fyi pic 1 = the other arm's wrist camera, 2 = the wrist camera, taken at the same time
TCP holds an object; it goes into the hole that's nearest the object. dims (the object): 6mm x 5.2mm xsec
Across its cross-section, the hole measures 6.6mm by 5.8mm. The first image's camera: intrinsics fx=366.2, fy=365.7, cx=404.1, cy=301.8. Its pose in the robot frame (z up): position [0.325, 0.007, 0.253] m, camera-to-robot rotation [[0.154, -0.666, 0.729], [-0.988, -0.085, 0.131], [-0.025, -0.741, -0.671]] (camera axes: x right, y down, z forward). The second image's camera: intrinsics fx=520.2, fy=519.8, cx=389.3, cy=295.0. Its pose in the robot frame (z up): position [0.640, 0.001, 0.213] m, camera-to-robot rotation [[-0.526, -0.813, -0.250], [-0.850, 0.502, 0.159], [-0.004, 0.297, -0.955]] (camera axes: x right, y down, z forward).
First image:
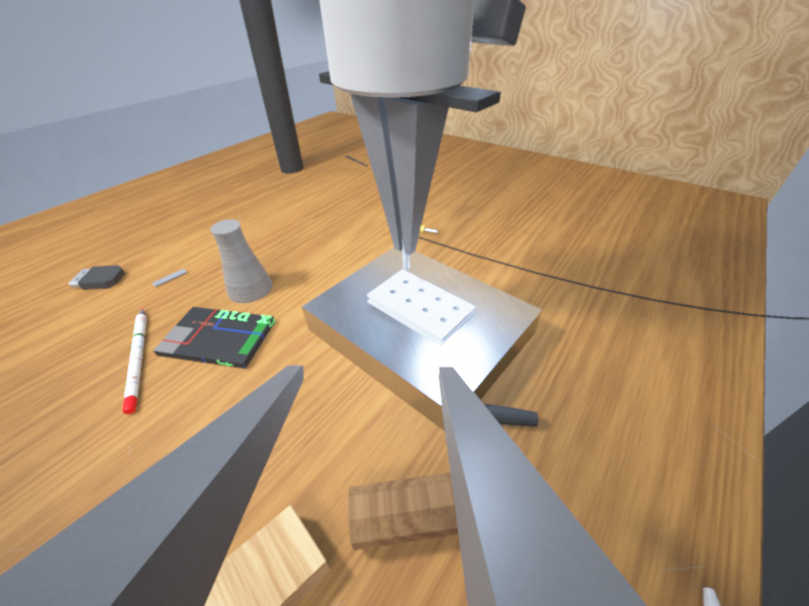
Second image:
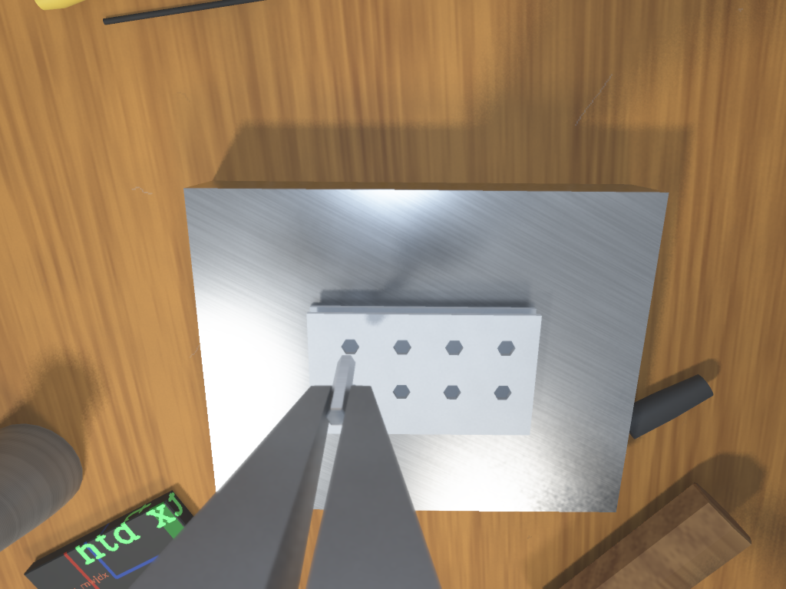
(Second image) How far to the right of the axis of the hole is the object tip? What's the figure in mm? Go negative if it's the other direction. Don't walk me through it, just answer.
-0.2
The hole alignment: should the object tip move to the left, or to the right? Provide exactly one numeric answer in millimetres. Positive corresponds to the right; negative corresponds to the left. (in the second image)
0.2
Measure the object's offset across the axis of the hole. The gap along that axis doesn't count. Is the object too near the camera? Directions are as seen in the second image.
Yes
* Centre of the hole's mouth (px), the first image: [405, 282]
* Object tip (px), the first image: [406, 268]
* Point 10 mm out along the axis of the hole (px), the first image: [405, 273]
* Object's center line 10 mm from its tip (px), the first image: [406, 259]
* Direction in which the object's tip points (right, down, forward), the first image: [0.02, 0.74, 0.68]
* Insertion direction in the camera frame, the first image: [0.03, 0.74, 0.67]
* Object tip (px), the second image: [346, 361]
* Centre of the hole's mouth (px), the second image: [350, 346]
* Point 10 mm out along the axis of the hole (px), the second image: [348, 358]
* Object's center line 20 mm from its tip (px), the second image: [341, 390]
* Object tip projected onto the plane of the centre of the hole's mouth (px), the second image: [350, 344]
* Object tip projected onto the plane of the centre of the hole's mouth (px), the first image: [406, 281]
